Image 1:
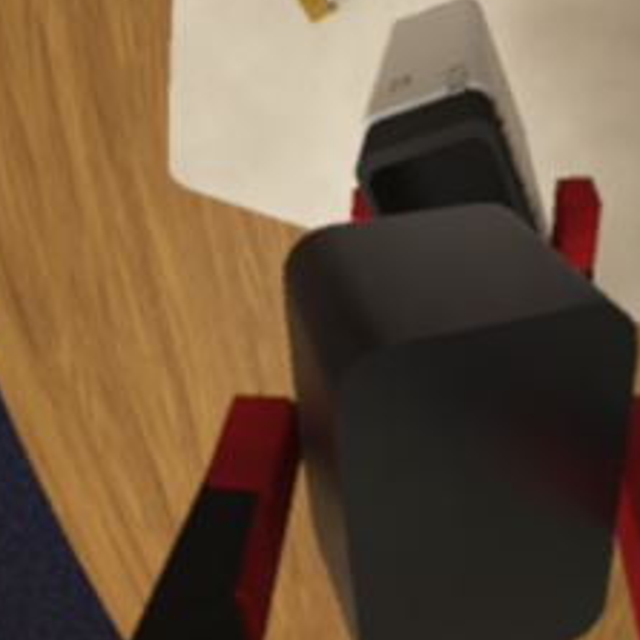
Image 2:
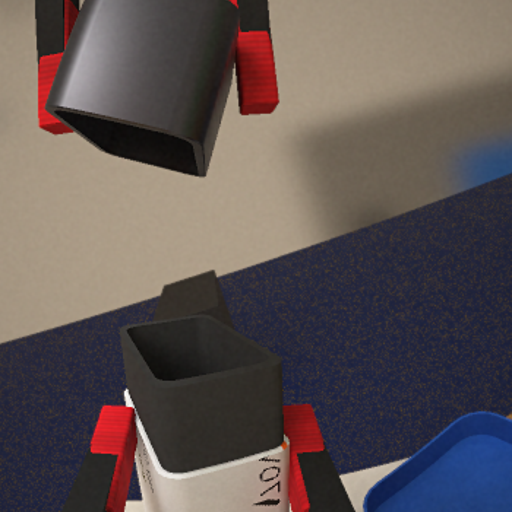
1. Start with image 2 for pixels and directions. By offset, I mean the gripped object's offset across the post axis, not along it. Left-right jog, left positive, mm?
-7.9 mm
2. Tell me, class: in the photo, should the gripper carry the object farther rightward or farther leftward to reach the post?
It should carry it farther rightward.
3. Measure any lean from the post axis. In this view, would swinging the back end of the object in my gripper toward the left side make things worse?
No
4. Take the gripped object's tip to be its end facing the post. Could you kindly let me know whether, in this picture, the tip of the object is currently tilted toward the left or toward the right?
The tip is tilted toward the left.
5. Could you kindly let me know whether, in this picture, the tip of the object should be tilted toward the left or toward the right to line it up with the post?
The tip should be tilted toward the right.
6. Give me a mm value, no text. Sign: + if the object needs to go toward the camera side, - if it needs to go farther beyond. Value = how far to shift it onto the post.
4.1
